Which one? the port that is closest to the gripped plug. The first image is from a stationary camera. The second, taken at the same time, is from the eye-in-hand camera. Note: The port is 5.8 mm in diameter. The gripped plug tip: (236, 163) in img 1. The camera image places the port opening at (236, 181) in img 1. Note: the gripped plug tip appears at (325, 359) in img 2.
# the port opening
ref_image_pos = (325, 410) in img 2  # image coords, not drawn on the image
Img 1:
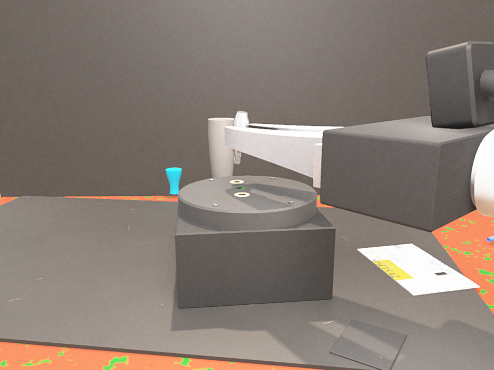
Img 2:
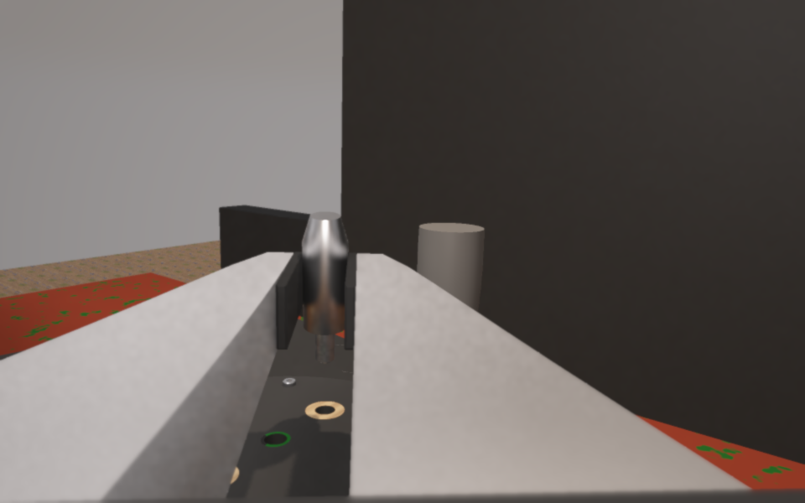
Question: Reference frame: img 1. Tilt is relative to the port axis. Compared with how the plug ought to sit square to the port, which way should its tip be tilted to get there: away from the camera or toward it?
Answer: Toward it

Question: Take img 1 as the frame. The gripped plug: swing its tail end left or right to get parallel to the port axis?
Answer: left

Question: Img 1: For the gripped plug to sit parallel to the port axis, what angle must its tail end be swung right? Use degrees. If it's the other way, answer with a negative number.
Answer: -6

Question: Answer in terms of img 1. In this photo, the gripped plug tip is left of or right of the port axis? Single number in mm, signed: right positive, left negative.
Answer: -0.1
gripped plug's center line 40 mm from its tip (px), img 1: (242, 114)
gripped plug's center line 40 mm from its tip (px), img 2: (325, 223)
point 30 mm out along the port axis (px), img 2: (325, 308)
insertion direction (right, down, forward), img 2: [-0.03, 0.98, 0.19]
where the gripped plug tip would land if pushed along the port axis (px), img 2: (325, 409)
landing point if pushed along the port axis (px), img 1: (236, 181)
